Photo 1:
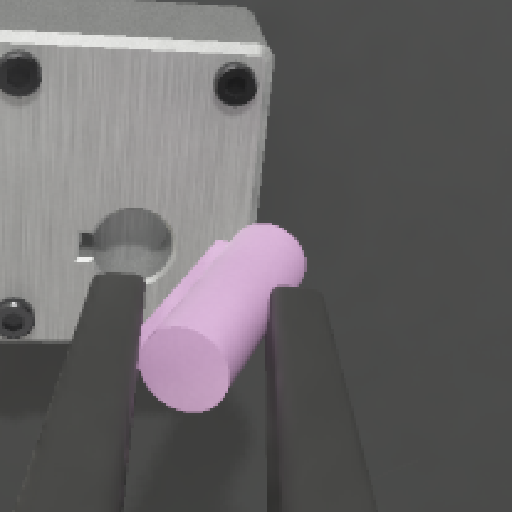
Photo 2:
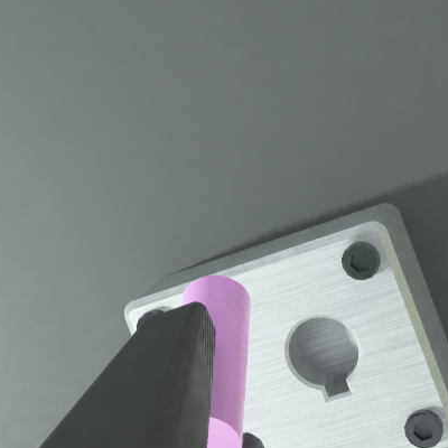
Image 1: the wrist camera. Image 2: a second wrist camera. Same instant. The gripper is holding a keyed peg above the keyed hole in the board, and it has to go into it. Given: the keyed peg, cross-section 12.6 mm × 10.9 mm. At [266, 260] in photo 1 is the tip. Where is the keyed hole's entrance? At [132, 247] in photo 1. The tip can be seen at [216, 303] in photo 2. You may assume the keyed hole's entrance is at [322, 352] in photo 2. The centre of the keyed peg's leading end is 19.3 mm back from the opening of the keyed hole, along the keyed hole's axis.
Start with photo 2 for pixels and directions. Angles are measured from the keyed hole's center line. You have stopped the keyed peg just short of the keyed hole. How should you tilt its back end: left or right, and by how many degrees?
Left, 9°

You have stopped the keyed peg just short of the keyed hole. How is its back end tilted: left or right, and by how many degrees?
Right, 9°

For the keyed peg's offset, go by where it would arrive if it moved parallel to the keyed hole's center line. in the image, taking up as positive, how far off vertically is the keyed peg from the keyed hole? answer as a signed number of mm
+12 mm

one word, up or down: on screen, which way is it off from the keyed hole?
up

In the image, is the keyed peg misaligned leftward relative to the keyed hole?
Yes

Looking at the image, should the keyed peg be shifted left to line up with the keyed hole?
No

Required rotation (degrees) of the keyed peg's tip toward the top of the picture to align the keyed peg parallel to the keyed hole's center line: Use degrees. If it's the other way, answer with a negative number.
-24

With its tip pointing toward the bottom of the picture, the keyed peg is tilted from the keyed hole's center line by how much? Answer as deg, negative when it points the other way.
-24
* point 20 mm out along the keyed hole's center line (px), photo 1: [140, 314]
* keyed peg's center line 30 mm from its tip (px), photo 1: [186, 366]
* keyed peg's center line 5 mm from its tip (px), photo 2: [214, 323]
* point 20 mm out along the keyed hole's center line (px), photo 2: [301, 388]
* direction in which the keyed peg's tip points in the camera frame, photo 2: [0.08, -0.54, 0.84]
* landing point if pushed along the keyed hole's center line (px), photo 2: [244, 276]
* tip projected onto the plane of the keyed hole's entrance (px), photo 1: [247, 201]
